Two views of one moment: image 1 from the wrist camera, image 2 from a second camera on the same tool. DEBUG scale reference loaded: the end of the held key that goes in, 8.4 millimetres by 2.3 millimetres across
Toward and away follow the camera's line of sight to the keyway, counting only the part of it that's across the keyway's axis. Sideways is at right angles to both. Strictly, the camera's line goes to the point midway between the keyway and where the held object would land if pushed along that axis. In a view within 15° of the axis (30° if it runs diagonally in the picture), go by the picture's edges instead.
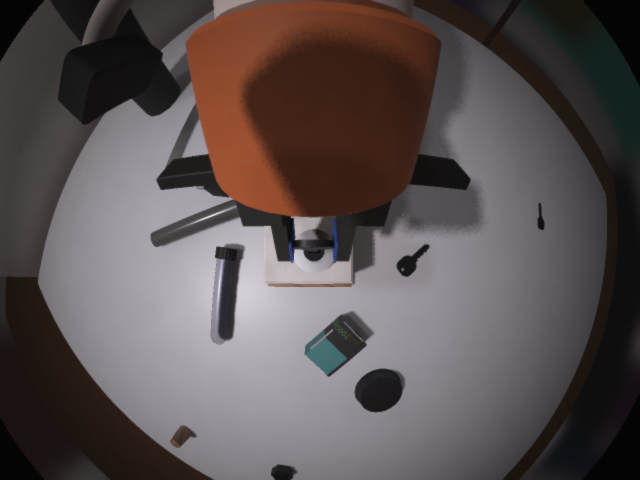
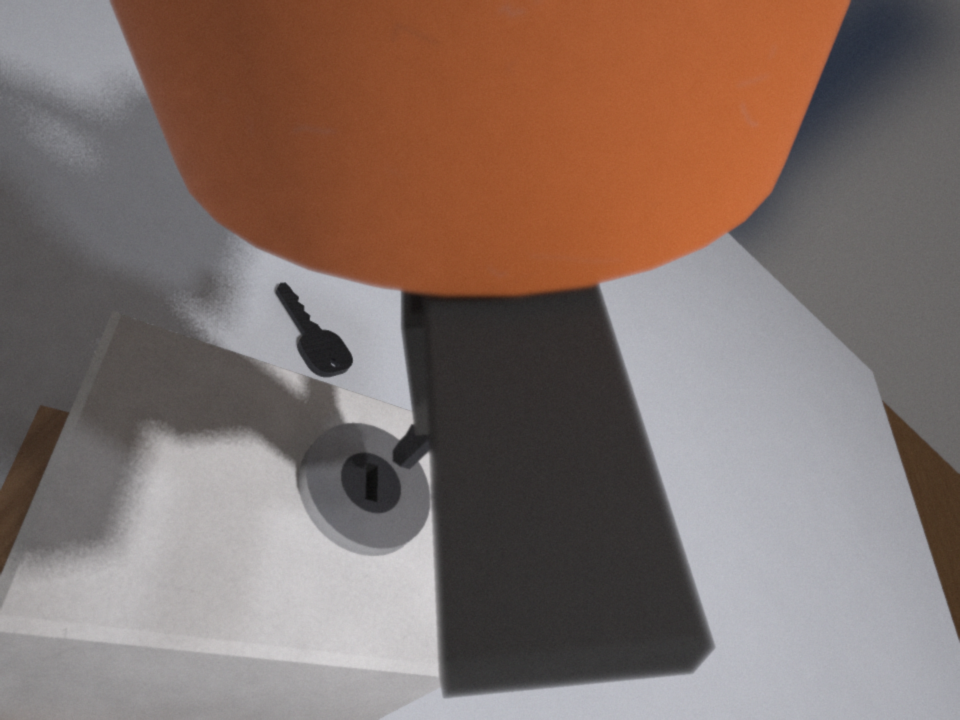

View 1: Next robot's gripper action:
It's lined up and straight, so guide it straight in.
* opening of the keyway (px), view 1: (314, 250)
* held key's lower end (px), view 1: (314, 249)
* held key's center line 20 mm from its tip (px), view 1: (313, 247)
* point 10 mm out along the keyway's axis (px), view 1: (314, 249)
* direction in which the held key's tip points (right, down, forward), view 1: [0.01, 0.11, 0.99]
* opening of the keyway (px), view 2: (371, 482)
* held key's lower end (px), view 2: (397, 457)
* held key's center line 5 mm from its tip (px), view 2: (409, 445)
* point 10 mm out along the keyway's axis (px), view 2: (395, 459)
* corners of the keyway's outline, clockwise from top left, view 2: (366, 462), (378, 465), (377, 502), (365, 499)
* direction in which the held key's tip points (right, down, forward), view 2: [-0.57, 0.57, 0.59]
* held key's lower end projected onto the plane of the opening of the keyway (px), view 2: (371, 482)
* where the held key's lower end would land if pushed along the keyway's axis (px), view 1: (314, 250)
